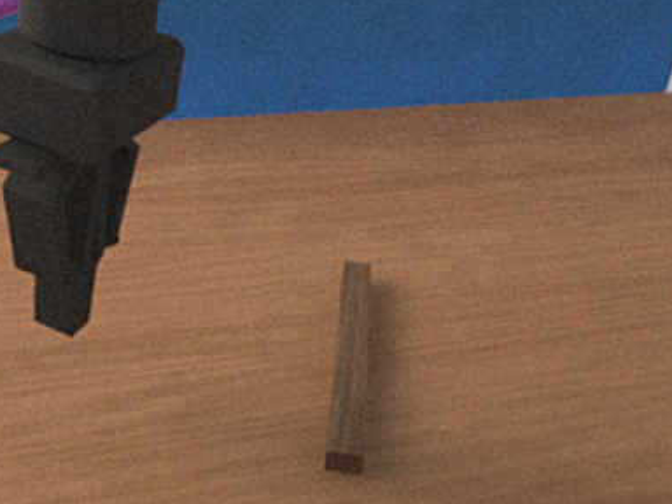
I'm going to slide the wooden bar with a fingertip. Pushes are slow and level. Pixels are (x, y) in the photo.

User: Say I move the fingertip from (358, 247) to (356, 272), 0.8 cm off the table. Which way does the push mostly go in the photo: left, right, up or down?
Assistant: down

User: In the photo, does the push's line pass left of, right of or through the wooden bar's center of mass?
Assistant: Through it

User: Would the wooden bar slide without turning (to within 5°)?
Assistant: Yes.
